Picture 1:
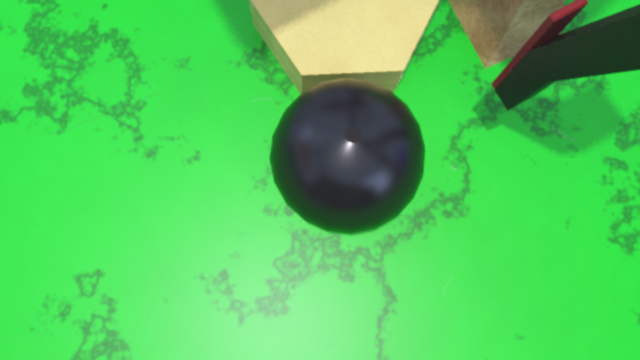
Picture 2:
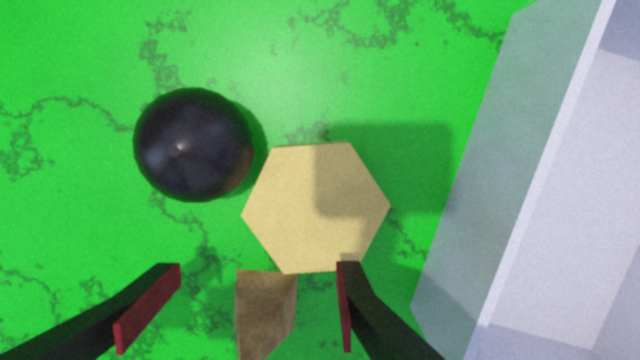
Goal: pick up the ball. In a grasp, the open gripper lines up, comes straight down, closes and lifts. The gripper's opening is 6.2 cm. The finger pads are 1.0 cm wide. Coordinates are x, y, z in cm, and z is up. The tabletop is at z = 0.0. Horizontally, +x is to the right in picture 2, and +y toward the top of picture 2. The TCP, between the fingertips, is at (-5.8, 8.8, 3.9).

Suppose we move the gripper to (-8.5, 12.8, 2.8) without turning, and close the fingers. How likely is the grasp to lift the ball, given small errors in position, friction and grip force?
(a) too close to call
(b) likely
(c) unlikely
b

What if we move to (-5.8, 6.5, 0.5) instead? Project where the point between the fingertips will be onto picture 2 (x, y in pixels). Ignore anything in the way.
(272, 286)

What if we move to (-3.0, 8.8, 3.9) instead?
(328, 272)

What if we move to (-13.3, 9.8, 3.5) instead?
(73, 246)

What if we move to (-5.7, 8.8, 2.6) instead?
(265, 260)
